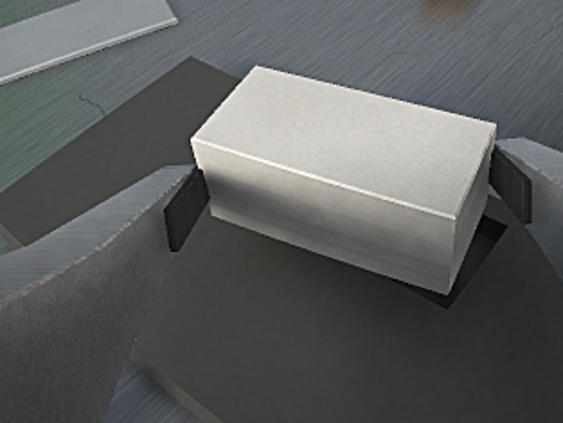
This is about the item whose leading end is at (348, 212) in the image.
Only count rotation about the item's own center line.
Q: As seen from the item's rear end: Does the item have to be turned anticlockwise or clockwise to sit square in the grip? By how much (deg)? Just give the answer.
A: Anticlockwise, 28°
